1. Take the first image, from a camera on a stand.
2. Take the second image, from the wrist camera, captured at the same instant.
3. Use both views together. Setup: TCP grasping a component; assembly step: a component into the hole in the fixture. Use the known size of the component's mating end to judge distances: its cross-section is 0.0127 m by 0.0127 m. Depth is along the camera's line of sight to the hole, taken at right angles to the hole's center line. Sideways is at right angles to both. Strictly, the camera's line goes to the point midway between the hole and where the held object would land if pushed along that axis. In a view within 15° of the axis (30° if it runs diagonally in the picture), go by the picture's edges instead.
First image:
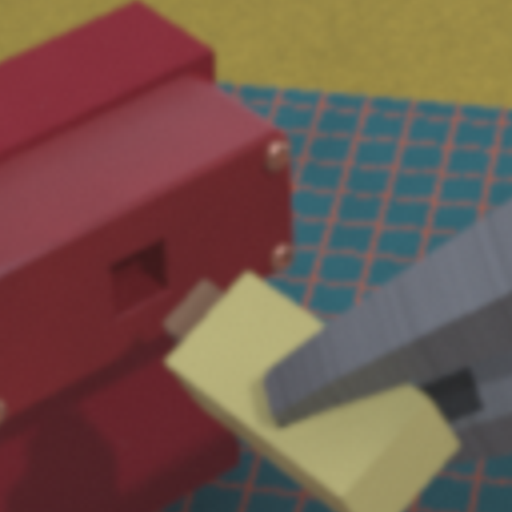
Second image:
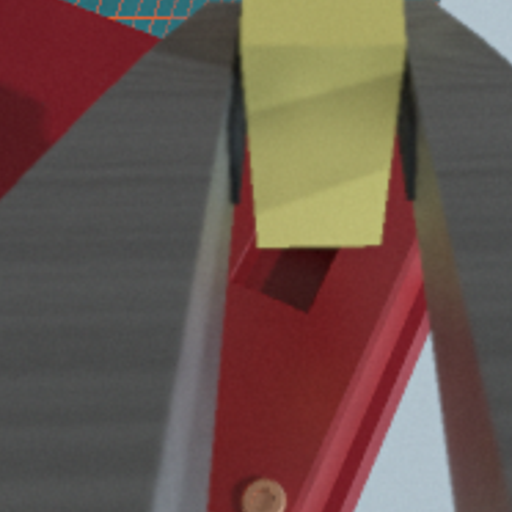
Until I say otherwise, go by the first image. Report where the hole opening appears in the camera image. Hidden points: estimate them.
[140, 278]

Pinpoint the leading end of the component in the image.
[194, 317]

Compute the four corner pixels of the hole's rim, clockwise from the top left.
[111, 266], [164, 238], [169, 290], [116, 318]

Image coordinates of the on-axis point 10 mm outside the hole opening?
[168, 301]

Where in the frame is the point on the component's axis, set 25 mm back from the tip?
[273, 375]

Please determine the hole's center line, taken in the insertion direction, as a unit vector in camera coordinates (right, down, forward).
[-0.58, -0.40, 0.71]

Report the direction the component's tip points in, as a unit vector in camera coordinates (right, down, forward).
[-0.59, -0.38, 0.72]

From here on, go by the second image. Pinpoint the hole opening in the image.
[286, 259]

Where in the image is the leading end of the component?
[317, 198]

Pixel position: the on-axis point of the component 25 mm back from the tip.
[318, 118]

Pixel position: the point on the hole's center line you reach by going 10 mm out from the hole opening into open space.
[285, 234]

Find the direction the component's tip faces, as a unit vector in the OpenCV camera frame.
[-0.04, 0.57, 0.82]

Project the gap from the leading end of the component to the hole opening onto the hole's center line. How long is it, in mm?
23 mm

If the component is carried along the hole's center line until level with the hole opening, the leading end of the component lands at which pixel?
[318, 258]

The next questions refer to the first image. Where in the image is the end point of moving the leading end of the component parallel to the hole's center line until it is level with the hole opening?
[129, 265]

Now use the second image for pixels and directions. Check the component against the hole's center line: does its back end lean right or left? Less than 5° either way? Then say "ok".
ok

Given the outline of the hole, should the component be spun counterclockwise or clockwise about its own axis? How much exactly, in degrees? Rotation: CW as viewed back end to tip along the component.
26° clockwise

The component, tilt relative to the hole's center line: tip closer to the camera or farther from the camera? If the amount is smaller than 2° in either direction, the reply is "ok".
ok
